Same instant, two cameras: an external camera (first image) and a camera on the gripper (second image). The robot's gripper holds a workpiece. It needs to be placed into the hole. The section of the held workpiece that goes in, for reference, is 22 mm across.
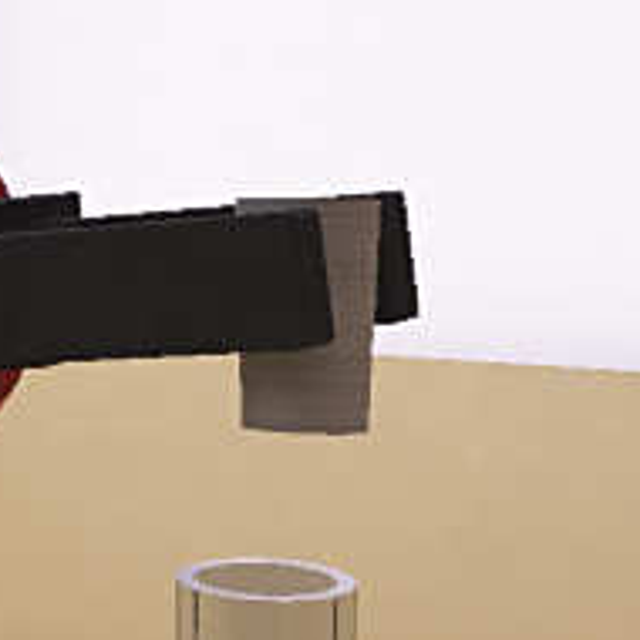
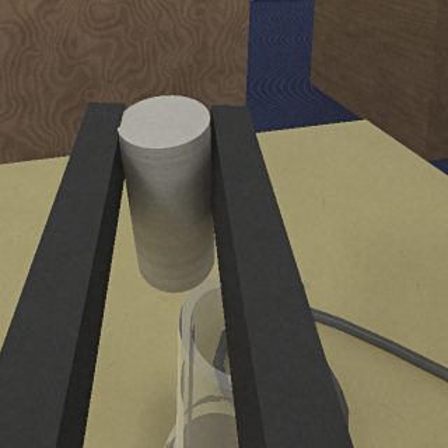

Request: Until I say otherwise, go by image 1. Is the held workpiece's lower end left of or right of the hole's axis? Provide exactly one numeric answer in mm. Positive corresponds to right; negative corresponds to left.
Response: 6.0
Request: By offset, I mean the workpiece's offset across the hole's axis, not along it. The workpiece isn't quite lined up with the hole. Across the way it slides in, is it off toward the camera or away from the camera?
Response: away
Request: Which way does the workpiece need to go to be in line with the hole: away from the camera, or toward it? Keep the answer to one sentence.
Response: It needs to go toward the camera.
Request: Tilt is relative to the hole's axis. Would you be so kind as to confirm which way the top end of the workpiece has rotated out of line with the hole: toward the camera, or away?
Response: Away
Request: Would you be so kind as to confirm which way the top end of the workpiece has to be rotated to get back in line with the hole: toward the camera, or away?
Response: Toward
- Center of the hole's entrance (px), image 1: x=265, y=578
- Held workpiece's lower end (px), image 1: x=304, y=429
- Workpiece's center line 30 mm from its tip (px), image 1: x=306, y=251
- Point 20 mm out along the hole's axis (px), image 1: x=266, y=458
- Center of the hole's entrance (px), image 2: x=231, y=326
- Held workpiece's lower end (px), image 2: x=176, y=253
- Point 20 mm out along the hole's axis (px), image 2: x=234, y=259
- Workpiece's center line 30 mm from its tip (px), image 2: x=166, y=150
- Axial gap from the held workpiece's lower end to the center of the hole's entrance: 22.3 mm
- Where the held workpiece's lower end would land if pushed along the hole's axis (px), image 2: x=174, y=329
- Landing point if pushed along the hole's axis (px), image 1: x=303, y=560
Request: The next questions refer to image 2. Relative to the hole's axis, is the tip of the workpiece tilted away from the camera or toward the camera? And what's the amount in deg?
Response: Away, 3.3 deg
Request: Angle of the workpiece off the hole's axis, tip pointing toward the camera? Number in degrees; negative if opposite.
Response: -3.3
